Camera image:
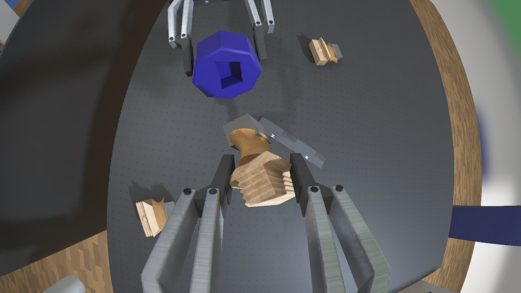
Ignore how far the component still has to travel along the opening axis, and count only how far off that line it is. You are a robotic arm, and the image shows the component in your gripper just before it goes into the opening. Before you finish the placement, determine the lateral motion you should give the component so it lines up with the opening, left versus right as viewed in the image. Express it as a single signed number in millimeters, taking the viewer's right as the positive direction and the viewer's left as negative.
-6.4 mm
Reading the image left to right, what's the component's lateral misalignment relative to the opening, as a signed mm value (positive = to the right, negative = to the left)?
+6.4 mm
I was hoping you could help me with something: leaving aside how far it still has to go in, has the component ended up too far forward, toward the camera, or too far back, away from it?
back
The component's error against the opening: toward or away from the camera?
Away
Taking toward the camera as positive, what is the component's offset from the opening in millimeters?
-2.2 mm
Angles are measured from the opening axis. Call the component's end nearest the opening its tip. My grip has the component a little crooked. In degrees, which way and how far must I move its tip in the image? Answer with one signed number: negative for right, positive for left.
-12°
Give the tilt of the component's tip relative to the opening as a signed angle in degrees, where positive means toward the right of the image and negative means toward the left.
-12°
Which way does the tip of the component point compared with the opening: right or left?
Left
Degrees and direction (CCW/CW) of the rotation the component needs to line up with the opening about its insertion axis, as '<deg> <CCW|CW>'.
26 CW
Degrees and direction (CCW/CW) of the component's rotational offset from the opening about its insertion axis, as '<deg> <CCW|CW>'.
26 CCW
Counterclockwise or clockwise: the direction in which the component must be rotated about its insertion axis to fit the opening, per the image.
clockwise
